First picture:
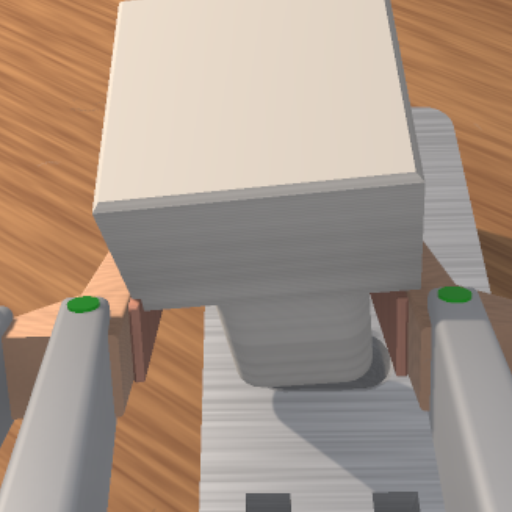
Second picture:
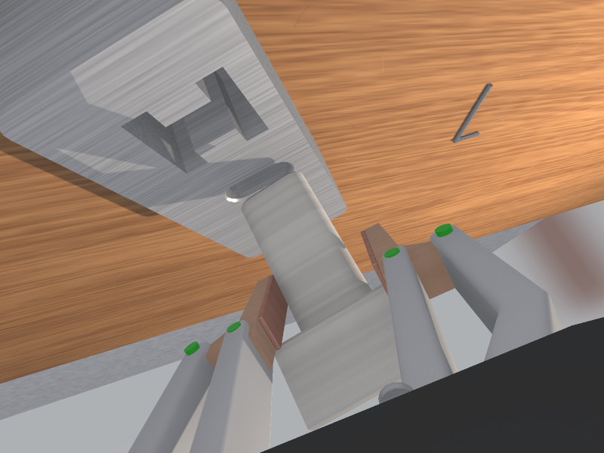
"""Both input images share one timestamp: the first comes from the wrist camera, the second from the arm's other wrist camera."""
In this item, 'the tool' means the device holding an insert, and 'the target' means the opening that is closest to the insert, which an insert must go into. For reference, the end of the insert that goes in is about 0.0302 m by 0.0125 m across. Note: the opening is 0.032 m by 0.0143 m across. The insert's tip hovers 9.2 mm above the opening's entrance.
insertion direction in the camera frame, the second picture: [-0.36, -0.85, 0.38]
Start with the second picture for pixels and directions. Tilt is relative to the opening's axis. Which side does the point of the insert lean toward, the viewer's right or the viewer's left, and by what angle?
The viewer's left, 6°
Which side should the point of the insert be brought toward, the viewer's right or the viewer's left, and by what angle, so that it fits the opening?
The viewer's right, 6°
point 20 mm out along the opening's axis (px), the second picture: (274, 220)
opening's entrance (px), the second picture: (259, 182)
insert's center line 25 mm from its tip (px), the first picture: (292, 303)
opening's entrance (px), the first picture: (321, 358)
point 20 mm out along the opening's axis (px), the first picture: (324, 315)
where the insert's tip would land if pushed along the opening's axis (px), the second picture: (264, 173)
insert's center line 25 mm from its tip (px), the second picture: (297, 239)
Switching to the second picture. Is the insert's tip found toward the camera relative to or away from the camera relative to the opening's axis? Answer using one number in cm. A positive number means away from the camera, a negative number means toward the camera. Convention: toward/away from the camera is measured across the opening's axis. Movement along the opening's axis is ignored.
-0.60
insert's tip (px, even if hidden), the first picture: (303, 360)
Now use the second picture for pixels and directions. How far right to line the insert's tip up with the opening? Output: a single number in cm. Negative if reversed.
-0.34
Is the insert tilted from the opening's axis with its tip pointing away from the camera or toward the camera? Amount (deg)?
1 deg away
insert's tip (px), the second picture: (271, 190)
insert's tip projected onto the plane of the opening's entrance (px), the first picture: (303, 379)
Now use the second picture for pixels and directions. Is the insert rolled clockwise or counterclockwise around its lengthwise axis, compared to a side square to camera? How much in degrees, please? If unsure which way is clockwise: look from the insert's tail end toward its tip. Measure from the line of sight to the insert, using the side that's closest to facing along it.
9 deg counterclockwise
